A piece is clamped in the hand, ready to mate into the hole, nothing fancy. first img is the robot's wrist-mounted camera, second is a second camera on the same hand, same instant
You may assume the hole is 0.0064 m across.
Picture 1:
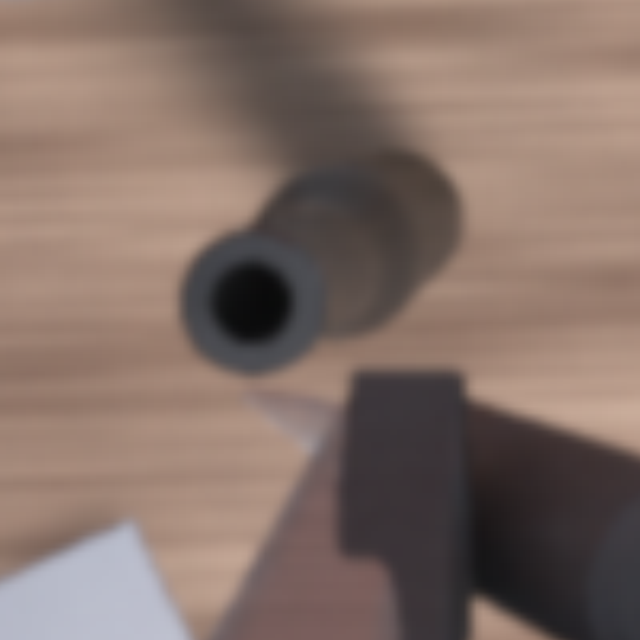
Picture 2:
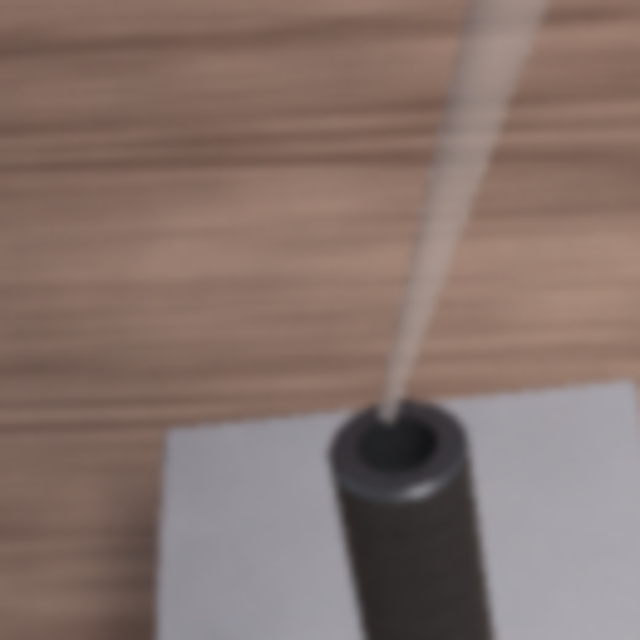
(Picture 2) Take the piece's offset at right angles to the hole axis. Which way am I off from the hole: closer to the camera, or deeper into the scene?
Closer to the camera.
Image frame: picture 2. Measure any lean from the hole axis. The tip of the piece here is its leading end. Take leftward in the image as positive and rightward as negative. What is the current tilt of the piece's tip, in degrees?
18°
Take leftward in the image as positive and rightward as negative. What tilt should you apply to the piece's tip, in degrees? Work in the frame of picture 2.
-18°
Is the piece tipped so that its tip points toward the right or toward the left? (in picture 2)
Its tip points toward the left.
